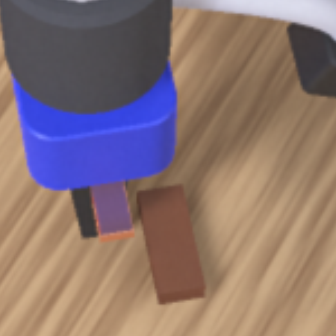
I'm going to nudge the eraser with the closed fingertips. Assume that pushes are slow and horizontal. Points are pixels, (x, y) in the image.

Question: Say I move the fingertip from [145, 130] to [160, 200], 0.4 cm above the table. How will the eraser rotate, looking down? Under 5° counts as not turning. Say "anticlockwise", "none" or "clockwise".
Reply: none
